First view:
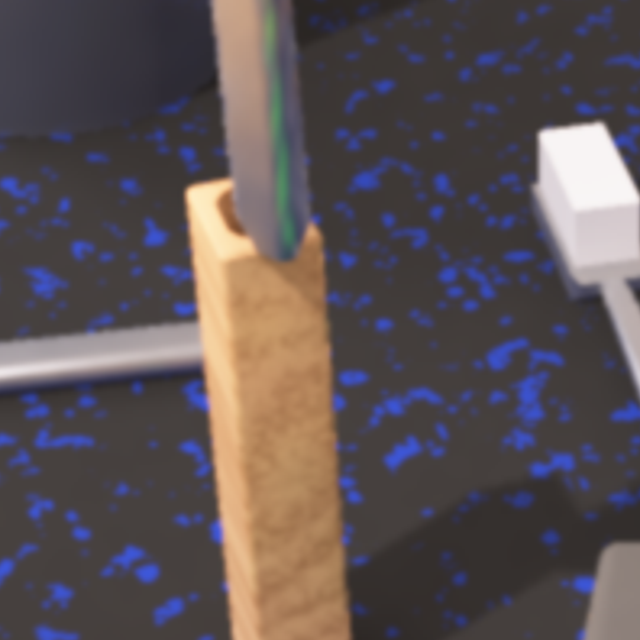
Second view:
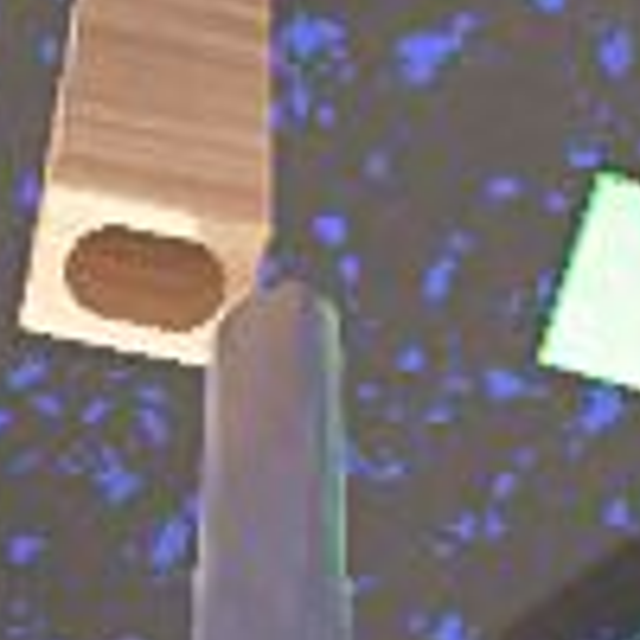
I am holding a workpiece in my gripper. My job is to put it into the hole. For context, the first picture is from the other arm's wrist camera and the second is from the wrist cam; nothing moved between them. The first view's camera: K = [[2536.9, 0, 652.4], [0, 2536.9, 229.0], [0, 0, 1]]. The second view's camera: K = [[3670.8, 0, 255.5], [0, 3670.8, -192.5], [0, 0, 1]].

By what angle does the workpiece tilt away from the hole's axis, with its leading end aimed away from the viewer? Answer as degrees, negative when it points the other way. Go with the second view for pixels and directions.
-1
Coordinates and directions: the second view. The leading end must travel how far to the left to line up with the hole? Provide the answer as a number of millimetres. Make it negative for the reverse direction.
+8
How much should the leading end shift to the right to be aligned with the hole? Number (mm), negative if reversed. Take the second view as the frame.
-8
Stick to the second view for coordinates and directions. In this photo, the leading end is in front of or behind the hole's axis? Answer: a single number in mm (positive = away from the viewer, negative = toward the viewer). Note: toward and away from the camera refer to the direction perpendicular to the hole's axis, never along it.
+1
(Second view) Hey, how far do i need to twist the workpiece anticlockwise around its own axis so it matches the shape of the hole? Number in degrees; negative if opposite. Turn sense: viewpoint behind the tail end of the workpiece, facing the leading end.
-32
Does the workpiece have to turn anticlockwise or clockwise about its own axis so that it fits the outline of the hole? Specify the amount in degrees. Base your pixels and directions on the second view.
clockwise, 32°
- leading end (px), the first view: (276, 250)
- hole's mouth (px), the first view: (252, 211)
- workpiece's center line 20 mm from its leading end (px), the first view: (257, 66)
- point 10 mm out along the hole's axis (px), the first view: (245, 122)
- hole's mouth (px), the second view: (145, 278)
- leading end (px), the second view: (274, 306)
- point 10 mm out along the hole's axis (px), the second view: (139, 345)
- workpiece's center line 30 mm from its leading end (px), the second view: (271, 534)
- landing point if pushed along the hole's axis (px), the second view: (274, 304)
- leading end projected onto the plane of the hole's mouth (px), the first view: (276, 253)
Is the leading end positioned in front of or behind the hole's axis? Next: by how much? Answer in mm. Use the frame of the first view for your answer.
in front, 8 mm
